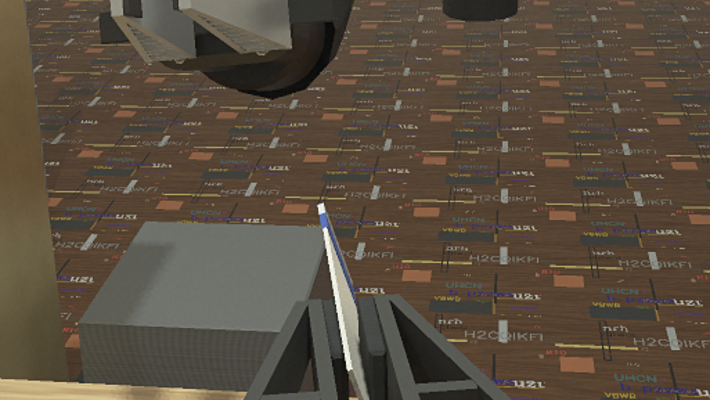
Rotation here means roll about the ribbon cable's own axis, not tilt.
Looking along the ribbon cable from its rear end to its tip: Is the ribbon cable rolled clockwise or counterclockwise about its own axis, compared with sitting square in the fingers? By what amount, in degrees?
counterclockwise, 16.3°
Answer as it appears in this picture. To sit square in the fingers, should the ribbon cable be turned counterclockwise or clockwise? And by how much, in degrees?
clockwise, 16.3°
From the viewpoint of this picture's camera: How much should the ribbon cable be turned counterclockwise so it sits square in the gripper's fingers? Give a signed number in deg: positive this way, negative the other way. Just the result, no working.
-16.3
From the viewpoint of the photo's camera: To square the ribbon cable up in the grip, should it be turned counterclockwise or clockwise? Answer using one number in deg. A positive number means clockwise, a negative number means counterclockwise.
16.3
